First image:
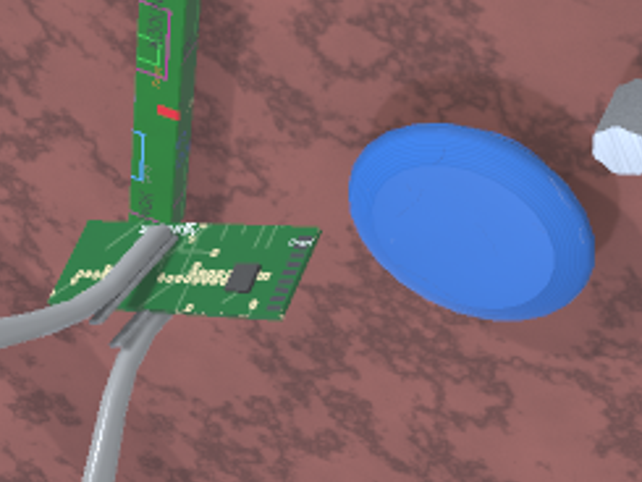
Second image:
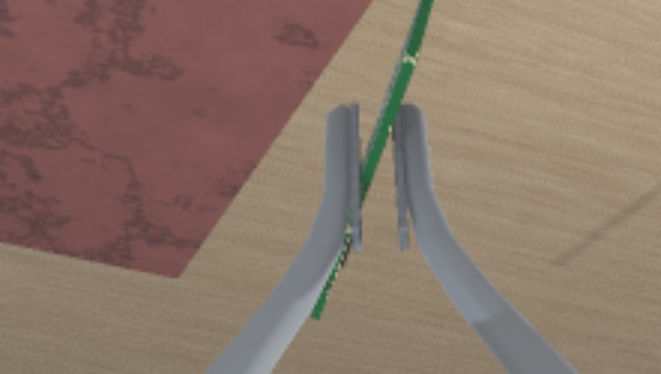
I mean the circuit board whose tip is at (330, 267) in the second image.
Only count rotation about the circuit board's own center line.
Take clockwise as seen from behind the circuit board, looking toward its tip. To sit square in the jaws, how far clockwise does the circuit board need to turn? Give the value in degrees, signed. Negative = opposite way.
-15

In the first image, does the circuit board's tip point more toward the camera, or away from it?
Toward
